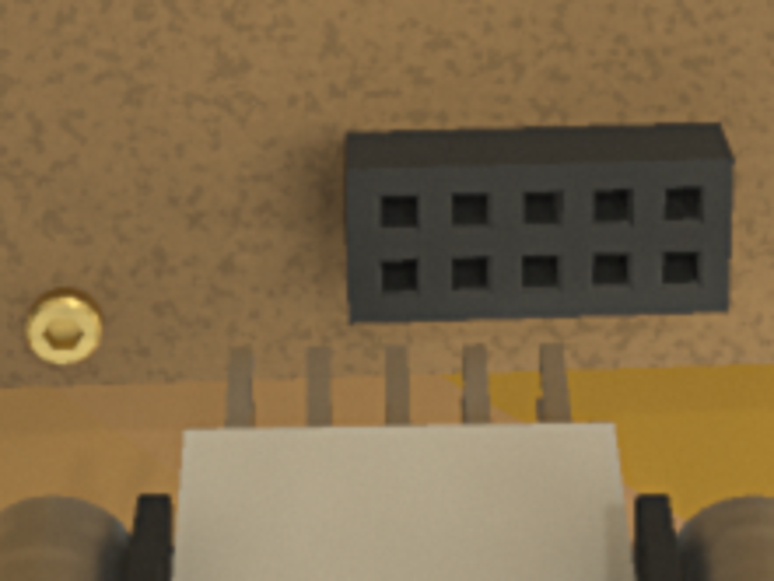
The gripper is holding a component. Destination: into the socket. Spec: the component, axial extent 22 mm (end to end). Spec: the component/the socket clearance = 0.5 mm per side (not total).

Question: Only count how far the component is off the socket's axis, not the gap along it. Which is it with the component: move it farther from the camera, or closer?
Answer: Move it closer to the camera, 1 mm.
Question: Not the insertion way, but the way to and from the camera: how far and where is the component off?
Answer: 1 mm too far from the camera
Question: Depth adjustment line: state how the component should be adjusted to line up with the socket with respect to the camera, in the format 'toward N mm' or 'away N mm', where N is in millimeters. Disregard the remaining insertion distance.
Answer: toward 1 mm
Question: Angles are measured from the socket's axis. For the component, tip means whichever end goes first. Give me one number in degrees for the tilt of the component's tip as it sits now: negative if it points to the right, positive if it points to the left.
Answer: -3°
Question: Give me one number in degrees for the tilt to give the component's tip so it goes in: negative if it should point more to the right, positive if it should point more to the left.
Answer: +3°
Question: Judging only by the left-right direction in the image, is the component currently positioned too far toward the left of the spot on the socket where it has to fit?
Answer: Yes
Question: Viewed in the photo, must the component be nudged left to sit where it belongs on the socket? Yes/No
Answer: No
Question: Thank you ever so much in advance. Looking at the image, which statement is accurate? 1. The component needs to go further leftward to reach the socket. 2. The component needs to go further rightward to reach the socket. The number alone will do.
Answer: 2
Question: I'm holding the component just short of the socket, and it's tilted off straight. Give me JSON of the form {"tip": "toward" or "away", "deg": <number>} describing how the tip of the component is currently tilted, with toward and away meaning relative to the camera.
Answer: {"tip": "toward", "deg": 14}
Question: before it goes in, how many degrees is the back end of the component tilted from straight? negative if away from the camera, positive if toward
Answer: -14°
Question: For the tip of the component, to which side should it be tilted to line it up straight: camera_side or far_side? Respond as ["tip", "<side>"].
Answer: ["tip", "far_side"]
